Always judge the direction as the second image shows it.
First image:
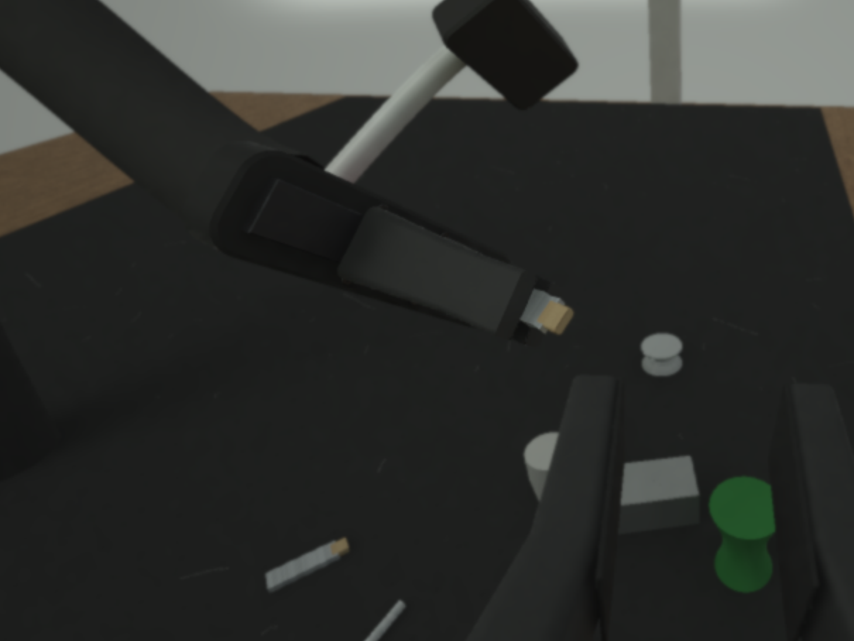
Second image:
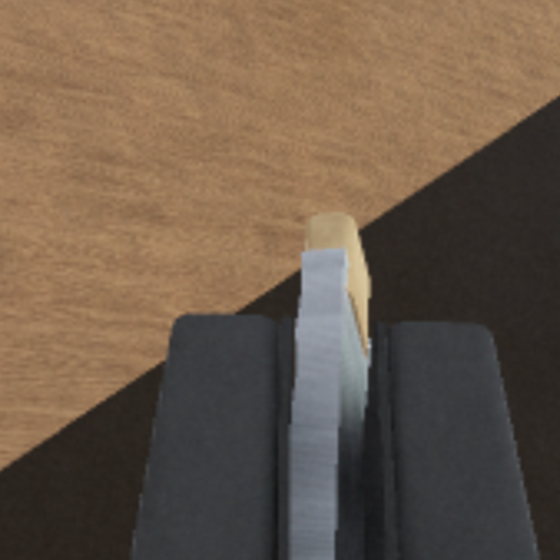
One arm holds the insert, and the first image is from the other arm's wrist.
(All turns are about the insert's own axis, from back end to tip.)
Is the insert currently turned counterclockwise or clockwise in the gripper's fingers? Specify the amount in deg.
counterclockwise, 14°

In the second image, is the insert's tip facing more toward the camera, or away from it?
away

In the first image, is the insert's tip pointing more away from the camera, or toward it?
toward
